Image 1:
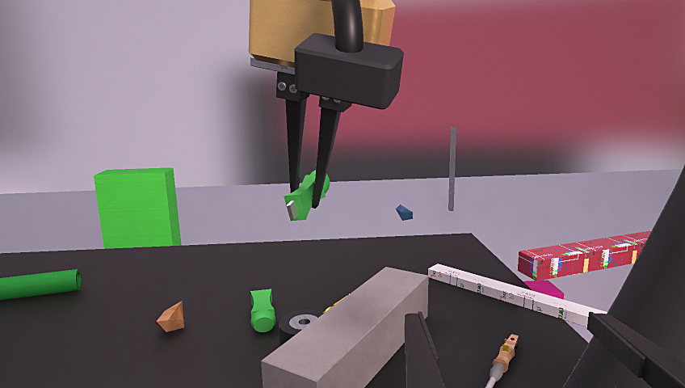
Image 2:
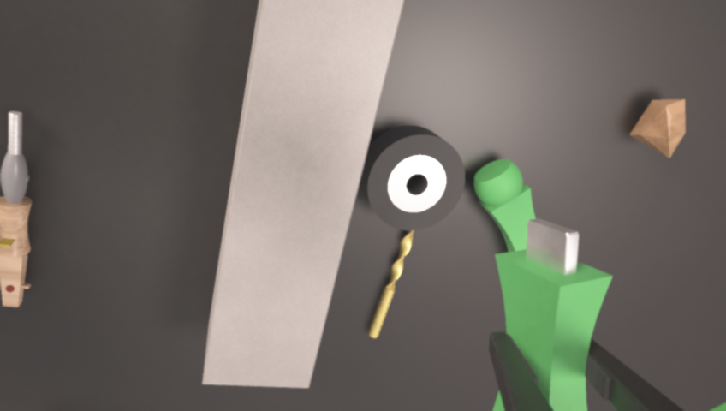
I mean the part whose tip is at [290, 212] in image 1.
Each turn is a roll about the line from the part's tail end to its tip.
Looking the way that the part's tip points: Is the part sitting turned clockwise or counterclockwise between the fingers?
clockwise

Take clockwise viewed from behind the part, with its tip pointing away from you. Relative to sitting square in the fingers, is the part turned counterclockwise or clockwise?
clockwise

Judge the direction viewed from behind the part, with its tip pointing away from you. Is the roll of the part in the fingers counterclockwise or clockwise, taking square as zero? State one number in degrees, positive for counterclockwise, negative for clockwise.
-21

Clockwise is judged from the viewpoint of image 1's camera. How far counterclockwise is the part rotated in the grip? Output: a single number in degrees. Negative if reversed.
21

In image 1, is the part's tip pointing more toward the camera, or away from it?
toward
